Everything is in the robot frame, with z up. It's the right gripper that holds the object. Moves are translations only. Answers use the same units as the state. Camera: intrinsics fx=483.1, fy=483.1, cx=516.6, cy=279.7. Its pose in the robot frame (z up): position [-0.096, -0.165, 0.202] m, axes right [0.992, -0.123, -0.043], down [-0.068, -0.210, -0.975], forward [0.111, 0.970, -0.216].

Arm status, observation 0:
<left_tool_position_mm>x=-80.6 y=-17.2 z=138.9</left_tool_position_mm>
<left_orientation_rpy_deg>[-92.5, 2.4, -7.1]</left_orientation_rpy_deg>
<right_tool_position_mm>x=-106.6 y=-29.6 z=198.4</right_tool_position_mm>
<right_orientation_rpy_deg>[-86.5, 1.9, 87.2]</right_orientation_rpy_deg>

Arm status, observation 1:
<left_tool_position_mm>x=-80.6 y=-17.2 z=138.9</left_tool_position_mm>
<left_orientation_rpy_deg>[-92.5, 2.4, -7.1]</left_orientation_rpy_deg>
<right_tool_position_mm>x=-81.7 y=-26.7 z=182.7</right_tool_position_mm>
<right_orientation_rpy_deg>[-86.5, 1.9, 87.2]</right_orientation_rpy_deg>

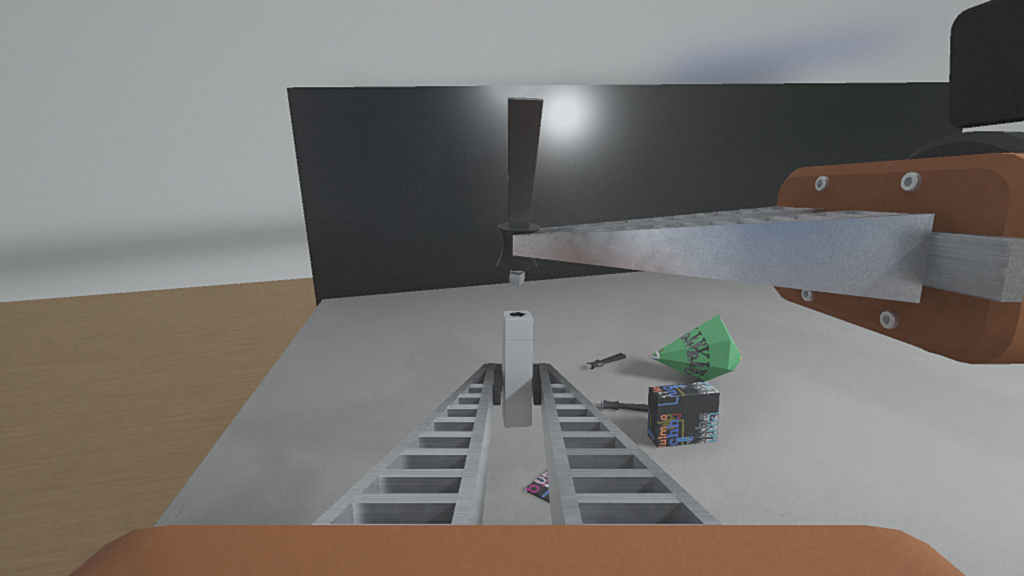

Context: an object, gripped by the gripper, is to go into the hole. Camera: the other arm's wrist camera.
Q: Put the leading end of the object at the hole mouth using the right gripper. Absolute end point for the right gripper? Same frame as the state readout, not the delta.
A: x=-82.0 y=-28.9 z=173.3
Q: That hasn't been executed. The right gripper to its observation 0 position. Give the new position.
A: x=-106.6 y=-29.6 z=198.4
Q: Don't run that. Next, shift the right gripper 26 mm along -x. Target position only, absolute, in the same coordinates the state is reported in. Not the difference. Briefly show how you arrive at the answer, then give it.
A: Now at x=-81.7 y=-26.7 z=182.7
Move by x=-26.0 y=0.0 z=0.0
x: -81.7 - 26.0 = -107.7
y: -26.7 + 0.0 = -26.7
z: 182.7 + 0.0 = 182.7
Answer: x=-107.7 y=-26.7 z=182.7
